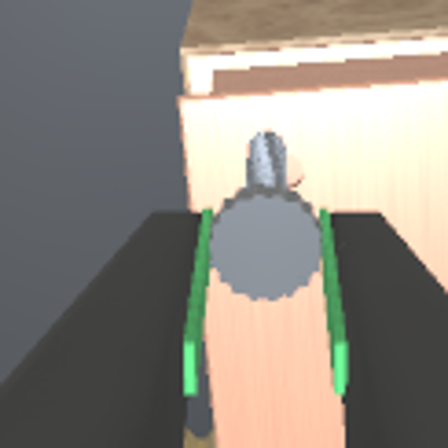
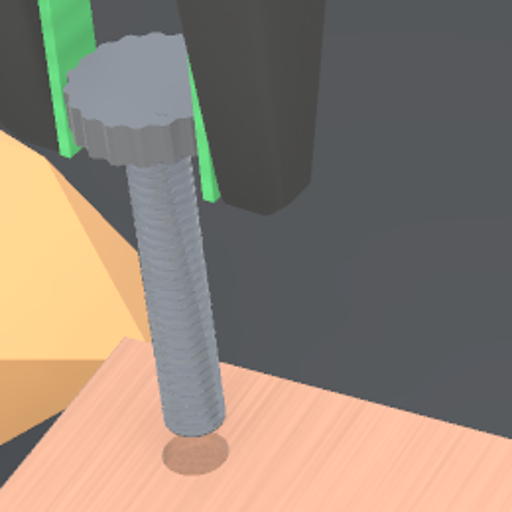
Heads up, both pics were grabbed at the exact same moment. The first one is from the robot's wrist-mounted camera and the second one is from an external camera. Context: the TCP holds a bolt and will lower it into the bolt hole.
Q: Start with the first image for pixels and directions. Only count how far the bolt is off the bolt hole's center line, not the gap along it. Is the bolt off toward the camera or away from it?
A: toward
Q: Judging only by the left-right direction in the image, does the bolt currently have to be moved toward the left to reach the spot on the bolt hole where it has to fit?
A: No
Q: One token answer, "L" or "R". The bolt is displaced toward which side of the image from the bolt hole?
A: L
